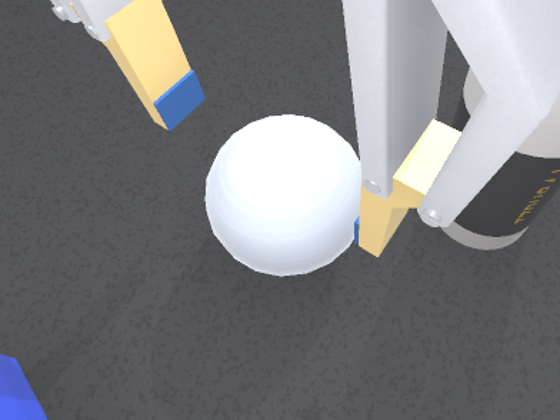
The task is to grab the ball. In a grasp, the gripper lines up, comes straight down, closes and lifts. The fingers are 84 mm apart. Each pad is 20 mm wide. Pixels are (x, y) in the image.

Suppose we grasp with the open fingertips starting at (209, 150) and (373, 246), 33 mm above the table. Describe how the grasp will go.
It's held firmly, and lifts cleanly.
